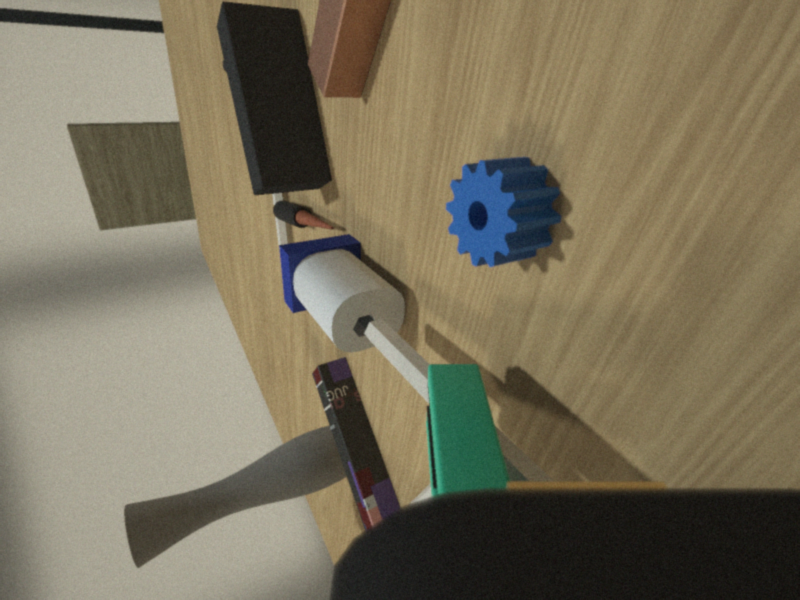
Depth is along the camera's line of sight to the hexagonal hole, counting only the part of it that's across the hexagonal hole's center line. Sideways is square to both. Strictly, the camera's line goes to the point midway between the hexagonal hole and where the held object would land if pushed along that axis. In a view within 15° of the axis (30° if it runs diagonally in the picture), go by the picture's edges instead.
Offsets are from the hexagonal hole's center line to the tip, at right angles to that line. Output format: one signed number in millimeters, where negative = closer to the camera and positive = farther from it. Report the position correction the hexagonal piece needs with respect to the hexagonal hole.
2.4
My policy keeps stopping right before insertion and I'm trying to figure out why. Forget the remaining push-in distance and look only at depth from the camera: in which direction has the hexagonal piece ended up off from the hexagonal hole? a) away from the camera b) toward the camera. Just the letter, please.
b
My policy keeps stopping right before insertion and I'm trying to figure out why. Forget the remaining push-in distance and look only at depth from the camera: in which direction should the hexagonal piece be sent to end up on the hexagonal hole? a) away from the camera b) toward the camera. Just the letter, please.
a
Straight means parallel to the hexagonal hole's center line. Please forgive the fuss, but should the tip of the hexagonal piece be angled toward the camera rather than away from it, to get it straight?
Yes
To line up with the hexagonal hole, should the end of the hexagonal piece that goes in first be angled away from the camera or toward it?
toward
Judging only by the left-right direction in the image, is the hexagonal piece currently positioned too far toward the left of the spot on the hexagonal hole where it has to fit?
No
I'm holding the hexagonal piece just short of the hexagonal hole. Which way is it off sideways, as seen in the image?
Right.
